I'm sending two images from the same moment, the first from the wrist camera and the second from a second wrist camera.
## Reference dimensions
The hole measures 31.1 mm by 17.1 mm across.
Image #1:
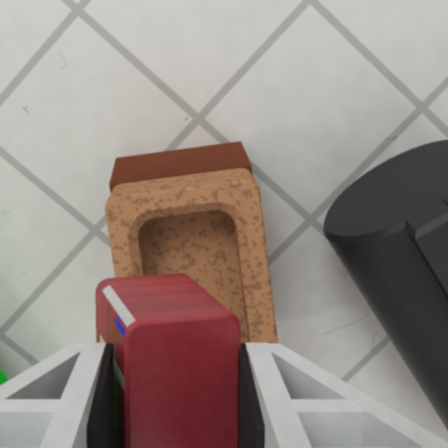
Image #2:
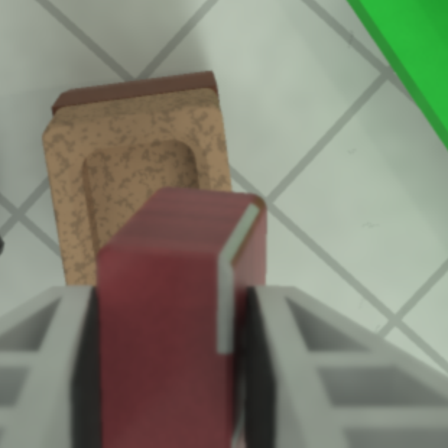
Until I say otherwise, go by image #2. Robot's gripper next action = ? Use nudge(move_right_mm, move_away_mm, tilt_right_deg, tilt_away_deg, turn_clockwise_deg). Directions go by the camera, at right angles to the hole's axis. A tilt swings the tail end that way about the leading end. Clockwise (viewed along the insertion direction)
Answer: nudge(-7.9, 2.1, 15, -1, -8)
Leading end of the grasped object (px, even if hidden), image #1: (145, 370)
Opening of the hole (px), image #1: (196, 302)
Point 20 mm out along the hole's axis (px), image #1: (199, 344)
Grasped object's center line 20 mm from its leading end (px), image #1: (183, 429)
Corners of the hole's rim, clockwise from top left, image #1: (134, 222), (234, 209), (255, 381), (159, 393)
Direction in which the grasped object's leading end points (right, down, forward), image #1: [-0.26, -0.12, 0.96]
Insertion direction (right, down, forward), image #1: [0.00, -0.16, 0.99]
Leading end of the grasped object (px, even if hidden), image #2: (209, 298)
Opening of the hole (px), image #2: (149, 247)
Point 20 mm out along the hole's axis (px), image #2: (145, 300)
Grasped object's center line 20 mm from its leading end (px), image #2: (164, 378)
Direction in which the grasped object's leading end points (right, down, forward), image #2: [0.26, -0.20, 0.94]
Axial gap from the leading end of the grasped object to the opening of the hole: 24.7 mm
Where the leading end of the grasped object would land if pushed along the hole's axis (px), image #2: (202, 233)
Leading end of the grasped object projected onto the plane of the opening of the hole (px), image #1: (150, 315)
